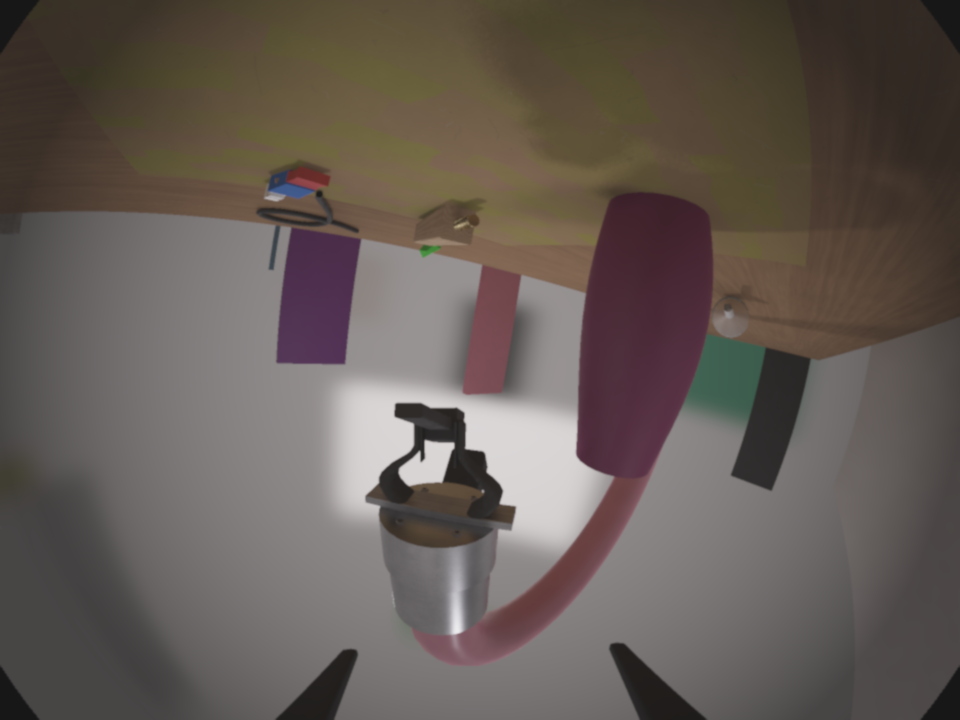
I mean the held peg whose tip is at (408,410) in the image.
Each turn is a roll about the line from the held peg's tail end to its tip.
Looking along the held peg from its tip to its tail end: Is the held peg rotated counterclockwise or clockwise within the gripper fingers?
Counterclockwise
